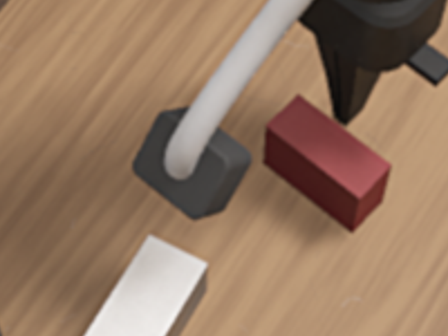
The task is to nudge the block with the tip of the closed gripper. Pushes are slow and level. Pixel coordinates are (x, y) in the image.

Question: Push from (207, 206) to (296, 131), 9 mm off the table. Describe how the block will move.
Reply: It slides, and turns clockwise by about 45° (seen from above).
